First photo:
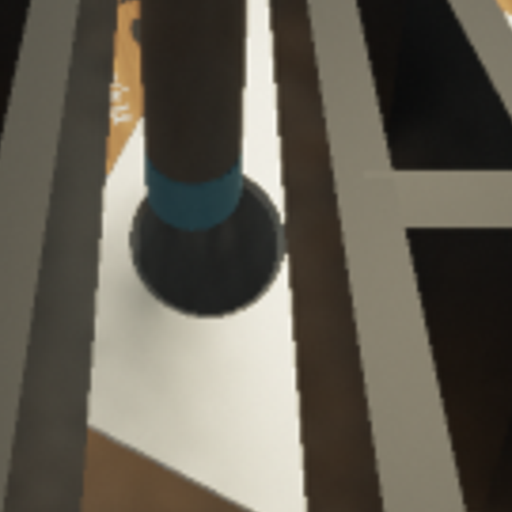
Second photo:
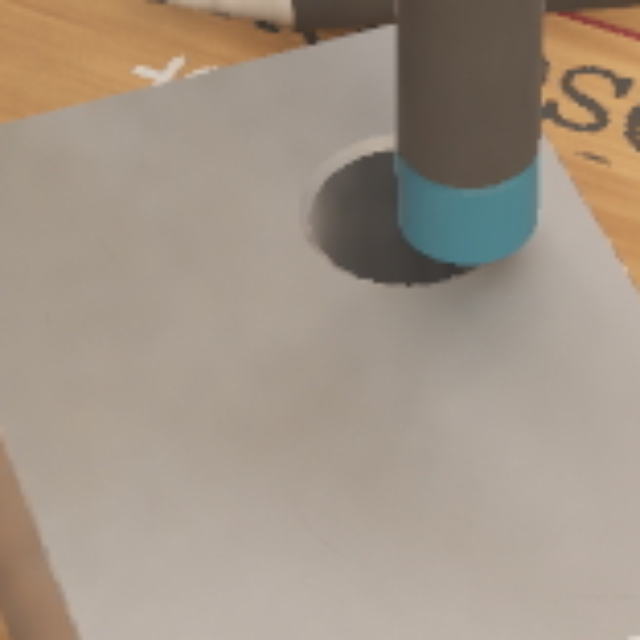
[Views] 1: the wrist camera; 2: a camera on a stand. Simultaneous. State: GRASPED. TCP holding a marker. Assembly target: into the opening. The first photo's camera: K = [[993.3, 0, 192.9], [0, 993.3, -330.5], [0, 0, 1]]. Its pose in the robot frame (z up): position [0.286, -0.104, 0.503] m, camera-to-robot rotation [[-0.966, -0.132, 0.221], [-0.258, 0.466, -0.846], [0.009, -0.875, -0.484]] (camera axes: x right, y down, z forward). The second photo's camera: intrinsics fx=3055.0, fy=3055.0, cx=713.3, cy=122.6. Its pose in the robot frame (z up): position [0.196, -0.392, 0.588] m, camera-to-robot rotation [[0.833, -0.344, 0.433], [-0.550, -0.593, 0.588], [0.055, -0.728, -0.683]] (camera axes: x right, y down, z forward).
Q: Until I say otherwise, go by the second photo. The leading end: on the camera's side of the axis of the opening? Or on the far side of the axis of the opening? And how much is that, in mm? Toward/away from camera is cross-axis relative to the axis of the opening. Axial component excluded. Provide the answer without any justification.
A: 3 mm to the camera's side

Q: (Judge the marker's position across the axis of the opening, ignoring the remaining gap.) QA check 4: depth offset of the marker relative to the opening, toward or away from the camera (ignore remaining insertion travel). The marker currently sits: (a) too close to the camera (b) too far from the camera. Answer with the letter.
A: a

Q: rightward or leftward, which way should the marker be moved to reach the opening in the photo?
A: leftward

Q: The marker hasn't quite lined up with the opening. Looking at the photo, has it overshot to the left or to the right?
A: It has overshot to the right.

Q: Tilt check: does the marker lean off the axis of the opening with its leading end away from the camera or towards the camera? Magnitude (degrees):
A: 0 degrees

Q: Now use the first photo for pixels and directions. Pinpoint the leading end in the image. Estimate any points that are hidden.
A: [193, 187]

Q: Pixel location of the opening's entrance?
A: [207, 236]

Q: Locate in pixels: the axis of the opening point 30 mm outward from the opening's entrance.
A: [211, 100]

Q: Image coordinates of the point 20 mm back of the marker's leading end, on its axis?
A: [193, 99]

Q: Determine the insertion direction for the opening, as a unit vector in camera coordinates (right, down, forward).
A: [-0.01, 0.87, 0.48]

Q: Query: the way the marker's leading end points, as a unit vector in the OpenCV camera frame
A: [0.00, 0.88, 0.48]

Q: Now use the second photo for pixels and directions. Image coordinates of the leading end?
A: [467, 221]

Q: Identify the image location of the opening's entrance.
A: [408, 207]

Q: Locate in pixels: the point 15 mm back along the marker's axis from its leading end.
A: [468, 116]

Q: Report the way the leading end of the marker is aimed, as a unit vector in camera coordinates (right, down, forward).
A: [-0.06, 0.73, 0.68]

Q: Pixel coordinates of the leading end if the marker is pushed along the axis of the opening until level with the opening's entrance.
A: [467, 230]

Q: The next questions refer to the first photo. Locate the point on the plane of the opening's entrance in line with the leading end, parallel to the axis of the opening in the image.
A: [193, 192]
